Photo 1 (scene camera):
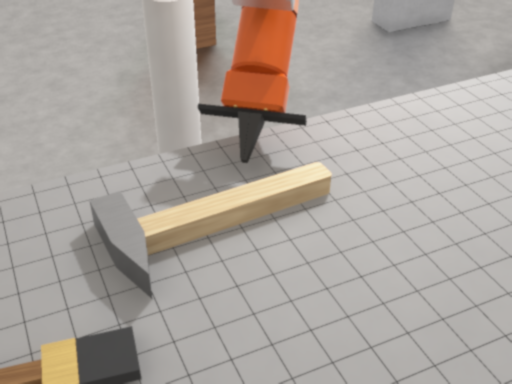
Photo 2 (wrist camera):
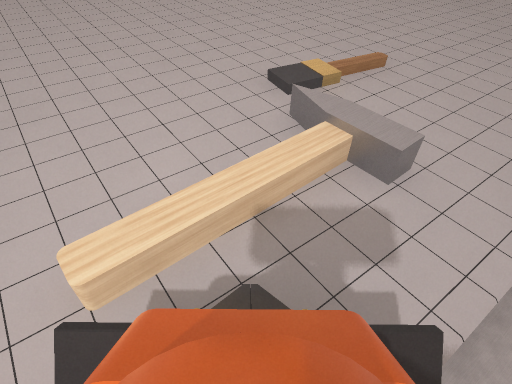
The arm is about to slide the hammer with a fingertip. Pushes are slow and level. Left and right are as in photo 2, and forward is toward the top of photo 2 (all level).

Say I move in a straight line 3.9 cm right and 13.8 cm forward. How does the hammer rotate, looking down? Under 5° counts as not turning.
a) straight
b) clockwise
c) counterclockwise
b

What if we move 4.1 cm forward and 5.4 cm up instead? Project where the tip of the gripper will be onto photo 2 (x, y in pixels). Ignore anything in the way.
[252, 156]

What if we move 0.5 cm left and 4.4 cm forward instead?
[242, 227]
